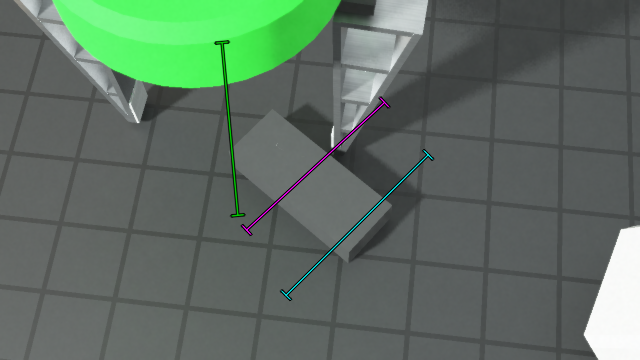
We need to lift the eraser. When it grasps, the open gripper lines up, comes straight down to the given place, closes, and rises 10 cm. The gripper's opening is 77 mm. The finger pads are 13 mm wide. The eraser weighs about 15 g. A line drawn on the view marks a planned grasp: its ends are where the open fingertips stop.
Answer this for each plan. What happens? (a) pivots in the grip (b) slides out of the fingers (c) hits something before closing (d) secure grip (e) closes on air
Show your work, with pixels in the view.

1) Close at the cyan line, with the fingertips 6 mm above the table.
Open fingertips: (286, 295) and (428, 154)
Way in: clear.
The fingers overlap it by 7 mm from their tips.
Width at the pads: 24 mm
Once gripped, the pads press on it head-on.
Weight: about 15 g
Center of mass: (309, 184), 25 mm horizontally from the middle of where it's gripped
The pads can hold that.
Answer: d
